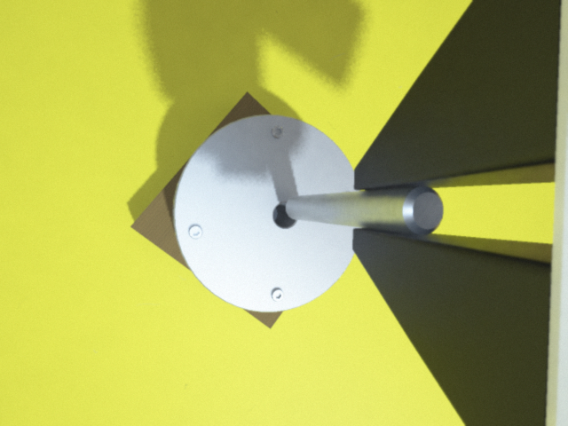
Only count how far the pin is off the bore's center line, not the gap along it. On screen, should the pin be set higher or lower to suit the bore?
lower
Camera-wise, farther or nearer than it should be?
Farther
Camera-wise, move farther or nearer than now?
Nearer
